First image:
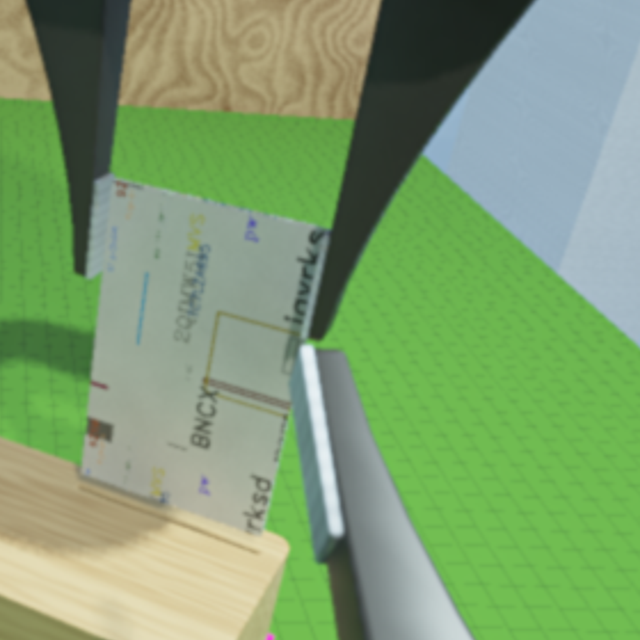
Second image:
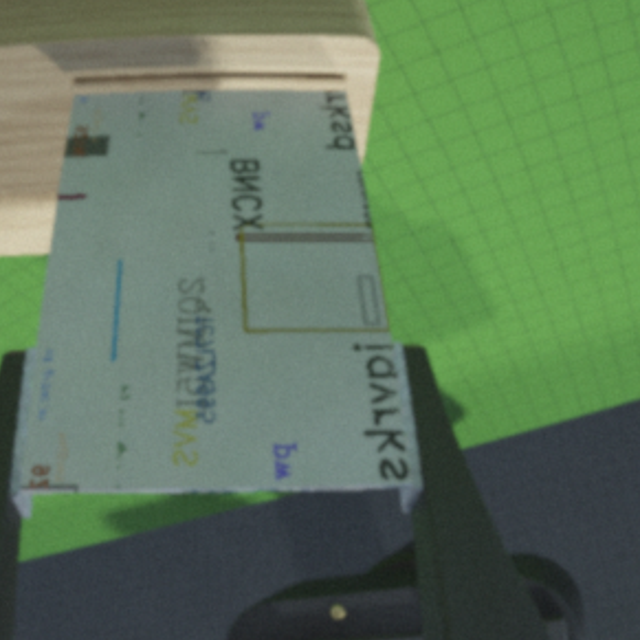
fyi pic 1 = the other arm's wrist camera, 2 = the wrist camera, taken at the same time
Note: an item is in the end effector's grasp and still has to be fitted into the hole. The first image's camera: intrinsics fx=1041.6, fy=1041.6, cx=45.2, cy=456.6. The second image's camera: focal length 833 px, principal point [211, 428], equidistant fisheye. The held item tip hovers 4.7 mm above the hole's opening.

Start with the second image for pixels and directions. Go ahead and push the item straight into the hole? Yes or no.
Yes. It's lined up and straight, so guide it straight in.
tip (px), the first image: [168, 504]
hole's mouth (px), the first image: [165, 517]
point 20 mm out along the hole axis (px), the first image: [175, 457]
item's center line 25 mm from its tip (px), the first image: [181, 427]
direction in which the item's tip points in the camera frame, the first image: [-0.07, 0.84, 0.54]
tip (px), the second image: [210, 90]
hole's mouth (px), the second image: [208, 77]
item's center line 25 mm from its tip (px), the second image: [211, 175]
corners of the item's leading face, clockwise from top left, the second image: [80, 93], [339, 89], [339, 93], [81, 97]
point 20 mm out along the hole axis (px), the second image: [209, 140]
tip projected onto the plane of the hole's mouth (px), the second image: [210, 77]
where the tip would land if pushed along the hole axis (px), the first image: [166, 517]
